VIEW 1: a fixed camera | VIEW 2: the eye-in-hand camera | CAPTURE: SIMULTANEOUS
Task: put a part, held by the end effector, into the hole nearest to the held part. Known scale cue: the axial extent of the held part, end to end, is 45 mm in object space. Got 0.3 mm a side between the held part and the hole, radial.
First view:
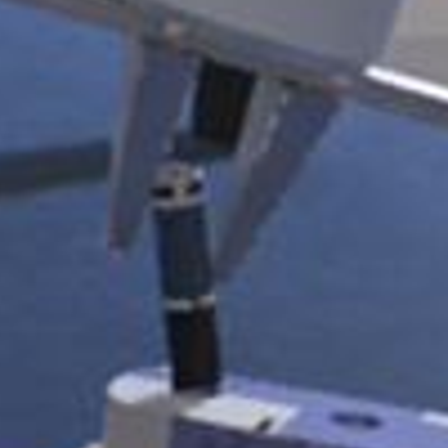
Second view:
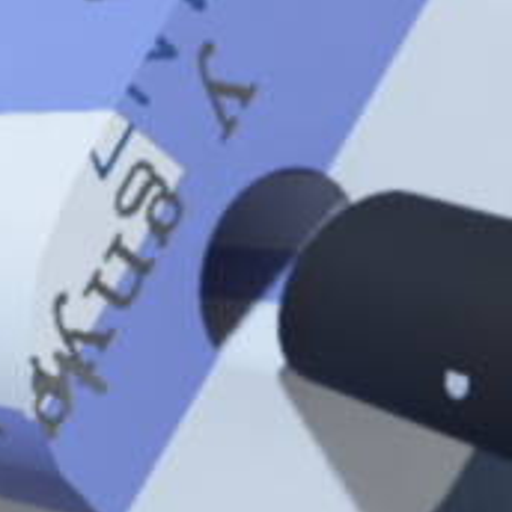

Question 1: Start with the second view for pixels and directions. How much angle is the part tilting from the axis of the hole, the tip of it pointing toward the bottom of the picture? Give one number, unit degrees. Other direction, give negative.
-12

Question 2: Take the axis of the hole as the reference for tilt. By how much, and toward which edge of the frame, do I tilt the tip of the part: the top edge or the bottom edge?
12° toward the bottom edge

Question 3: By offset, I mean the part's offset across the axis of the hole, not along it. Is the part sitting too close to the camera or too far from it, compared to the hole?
Too far

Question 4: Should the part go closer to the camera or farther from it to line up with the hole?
Closer
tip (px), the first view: (197, 383)
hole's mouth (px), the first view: (196, 390)
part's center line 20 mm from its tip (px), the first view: (186, 287)
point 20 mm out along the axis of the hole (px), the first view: (206, 294)
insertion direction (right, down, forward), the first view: [-0.10, 0.98, 0.19]
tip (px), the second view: (356, 287)
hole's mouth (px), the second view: (282, 273)
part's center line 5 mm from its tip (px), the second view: (440, 315)
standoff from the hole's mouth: 2.2 mm
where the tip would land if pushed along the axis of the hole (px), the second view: (318, 284)
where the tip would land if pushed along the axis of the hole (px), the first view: (196, 393)

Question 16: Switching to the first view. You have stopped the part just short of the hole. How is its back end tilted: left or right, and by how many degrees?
Left, 12°
